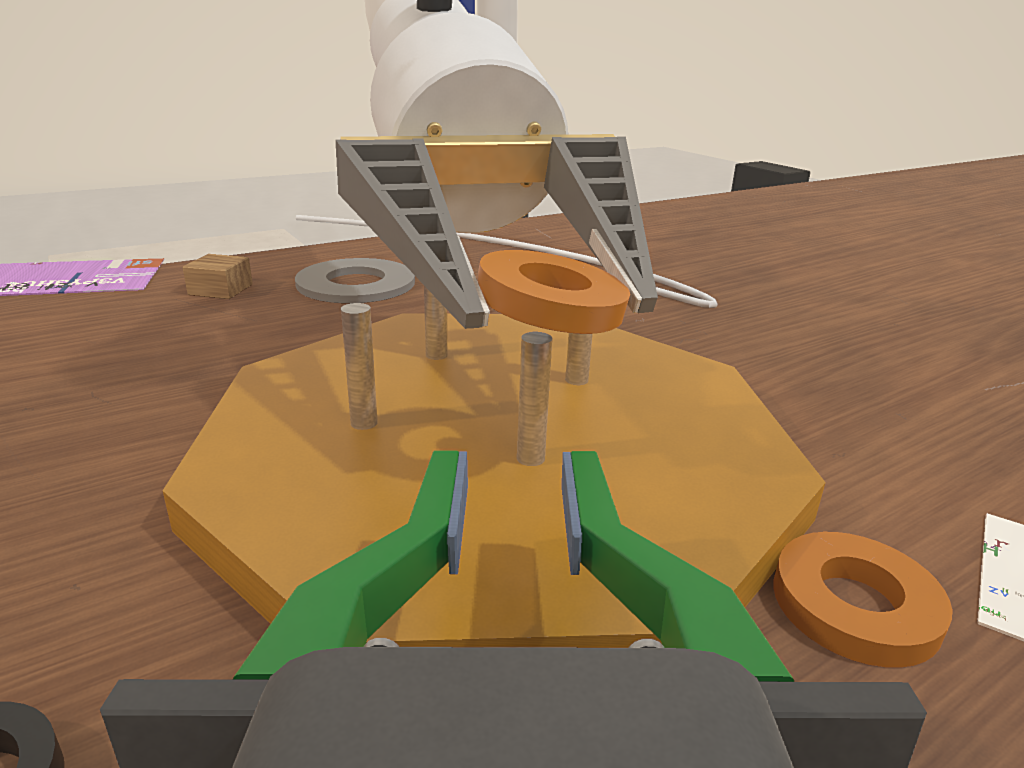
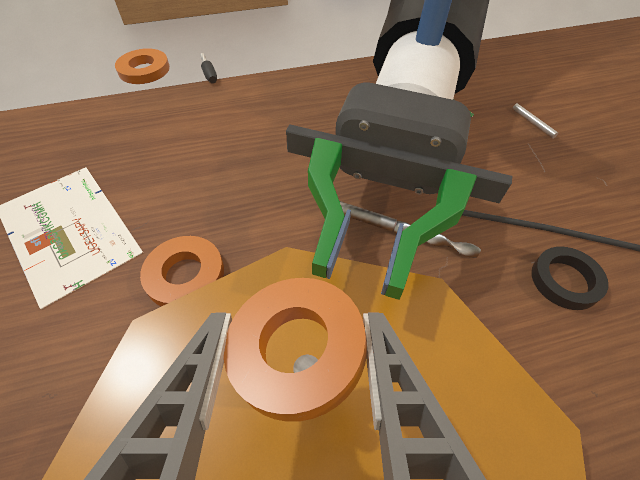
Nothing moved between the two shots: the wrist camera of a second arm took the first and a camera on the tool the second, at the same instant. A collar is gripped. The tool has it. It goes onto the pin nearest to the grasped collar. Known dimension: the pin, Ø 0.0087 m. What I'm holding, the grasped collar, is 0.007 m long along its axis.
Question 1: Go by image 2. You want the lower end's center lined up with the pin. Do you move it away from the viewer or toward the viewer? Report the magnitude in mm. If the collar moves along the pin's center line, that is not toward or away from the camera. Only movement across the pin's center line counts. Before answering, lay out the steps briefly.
Image 2: lower end at x=298, y=349, pin at x=307, y=367
Image 1: lower end at x=549, y=302, pin at x=536, y=337
Let g be the gap along the axis, d the offset away from image 2's camera, and s the offset to the right in image 2
s ≈ -2.0 mm
In image 2 it looks 5.6 mm out along the axis: 0.32 g + 0.95 d + 0.02 s = 5.6
In image 1 it looks 9.8 mm out along the axis: 0.92 g - 0.35 d - 0.18 s = 9.8
Solving: g = 11.1 mm, d = 2.2 mm
So: Toward, 2.2 mm
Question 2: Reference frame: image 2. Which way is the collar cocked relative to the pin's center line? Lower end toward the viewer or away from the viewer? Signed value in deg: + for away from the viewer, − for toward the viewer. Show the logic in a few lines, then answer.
If it were straight, the collar would be seen about 21° from end-on
It's seen about 26° from end-on
Its tail end leans 26 - 21 = 5° away from the viewer, so its lower end points toward the viewer
So: -5
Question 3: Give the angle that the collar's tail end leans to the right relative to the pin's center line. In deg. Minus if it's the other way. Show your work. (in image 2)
Lower end at x=298, y=349
10 mm back along its center line: x=291, y=334
If it were straight, that would be at x=296, y=335
The difference has a component of 5.5 px to the left
At about 3.62 px/mm, that's 5.5 / 3.62 = 1.5 mm
Its tail end leans asin(1.5 / 10) = 9° that way, so its lower end points to the right
So: -9
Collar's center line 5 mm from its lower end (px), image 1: x=553, y=284
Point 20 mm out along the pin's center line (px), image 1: x=540, y=268
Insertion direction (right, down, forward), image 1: [-0.03, 0.89, 0.45]
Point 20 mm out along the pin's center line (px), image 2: x=305, y=343
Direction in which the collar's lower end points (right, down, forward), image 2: [0.16, 0.62, 0.77]
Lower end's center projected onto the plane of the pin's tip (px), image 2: x=299, y=361
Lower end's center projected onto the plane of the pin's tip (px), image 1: x=547, y=339
